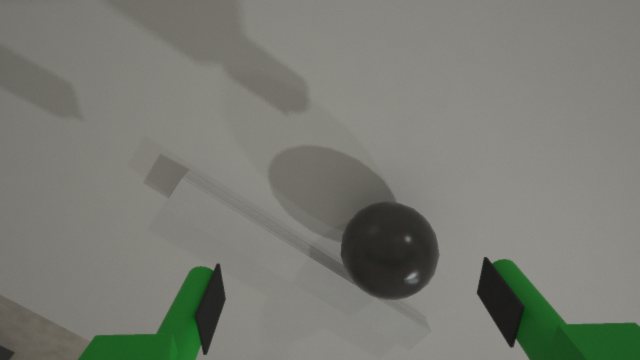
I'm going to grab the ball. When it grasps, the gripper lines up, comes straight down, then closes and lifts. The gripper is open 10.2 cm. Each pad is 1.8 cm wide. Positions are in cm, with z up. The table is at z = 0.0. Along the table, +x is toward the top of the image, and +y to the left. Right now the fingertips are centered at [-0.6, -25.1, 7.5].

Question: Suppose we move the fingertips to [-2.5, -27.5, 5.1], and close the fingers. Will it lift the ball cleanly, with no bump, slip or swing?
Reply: No.
